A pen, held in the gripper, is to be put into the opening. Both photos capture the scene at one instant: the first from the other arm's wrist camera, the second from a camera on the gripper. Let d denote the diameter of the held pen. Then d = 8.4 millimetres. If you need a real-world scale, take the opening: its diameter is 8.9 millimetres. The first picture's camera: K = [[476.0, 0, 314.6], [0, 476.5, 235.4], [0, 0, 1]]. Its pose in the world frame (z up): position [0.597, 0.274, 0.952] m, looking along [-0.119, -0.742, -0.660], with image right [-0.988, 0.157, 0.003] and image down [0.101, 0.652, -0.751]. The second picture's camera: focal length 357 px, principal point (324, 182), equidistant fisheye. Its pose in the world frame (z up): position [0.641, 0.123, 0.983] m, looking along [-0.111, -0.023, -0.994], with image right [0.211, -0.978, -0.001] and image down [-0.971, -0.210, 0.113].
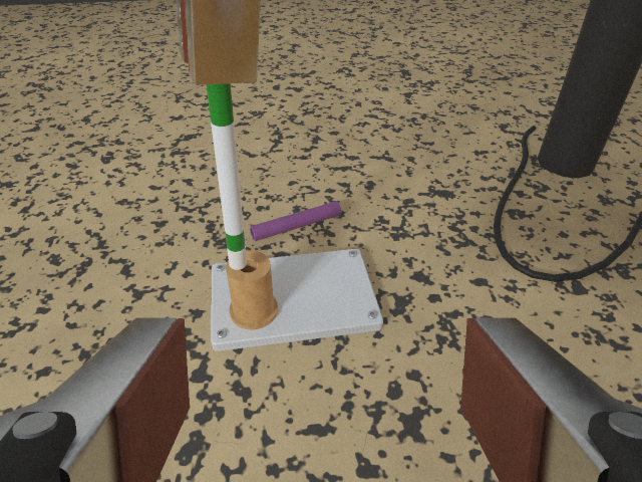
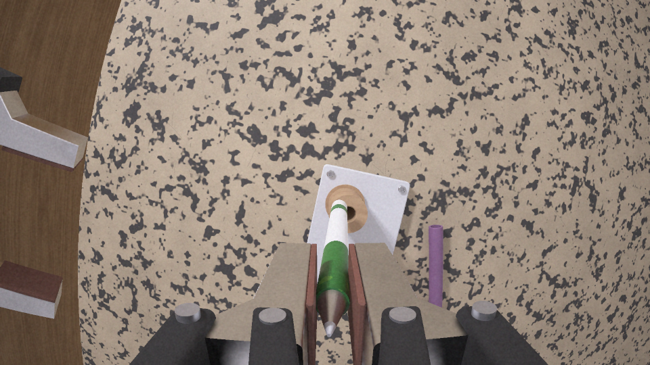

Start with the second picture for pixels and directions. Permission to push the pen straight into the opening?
No. Swing the pen's back end 3° right, pivoting on its leading end. Shift the pen 5 mm right and 6 mm down in the image. Then push it straight in.
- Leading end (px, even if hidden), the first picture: (238, 264)
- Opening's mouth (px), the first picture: (248, 265)
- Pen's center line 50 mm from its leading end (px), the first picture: (228, 181)
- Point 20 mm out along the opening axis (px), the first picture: (244, 235)
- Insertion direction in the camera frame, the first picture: [0.00, 0.75, 0.66]
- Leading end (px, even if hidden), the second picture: (339, 206)
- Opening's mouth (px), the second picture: (348, 214)
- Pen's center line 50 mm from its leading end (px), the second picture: (337, 230)
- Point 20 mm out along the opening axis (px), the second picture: (350, 222)
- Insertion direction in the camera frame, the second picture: [0.00, -0.11, 0.99]
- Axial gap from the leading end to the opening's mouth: 8 mm
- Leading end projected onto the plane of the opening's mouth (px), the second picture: (338, 204)
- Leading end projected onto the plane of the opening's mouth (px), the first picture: (239, 275)
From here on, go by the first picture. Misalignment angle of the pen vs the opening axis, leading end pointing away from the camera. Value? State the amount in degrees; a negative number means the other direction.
3
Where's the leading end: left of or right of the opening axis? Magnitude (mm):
Left, 5 mm
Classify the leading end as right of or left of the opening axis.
Left
